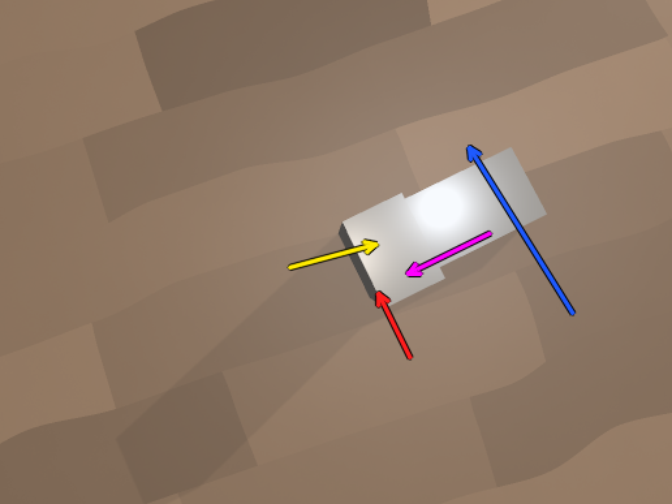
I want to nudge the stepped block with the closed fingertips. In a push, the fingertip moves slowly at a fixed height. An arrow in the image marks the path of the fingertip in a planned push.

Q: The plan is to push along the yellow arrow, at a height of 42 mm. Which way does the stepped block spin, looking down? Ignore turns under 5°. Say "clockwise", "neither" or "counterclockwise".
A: neither
